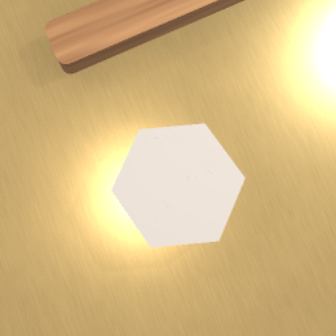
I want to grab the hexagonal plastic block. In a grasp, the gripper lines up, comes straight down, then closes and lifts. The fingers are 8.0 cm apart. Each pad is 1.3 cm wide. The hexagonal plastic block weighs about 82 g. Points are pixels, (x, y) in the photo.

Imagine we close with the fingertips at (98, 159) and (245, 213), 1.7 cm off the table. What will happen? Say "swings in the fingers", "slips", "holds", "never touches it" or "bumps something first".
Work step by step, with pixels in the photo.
Way in: clear.
The fingers overlap it by 1.5 cm from their tips.
Width at the pads: 5.7 cm
Once gripped, the pads press on it about 5° from head-on.
Weight: about 82 g
Center of mass: (175, 184), 0.1 cm horizontally from the middle of where it's gripped
The pads can hold that.
Answer: holds
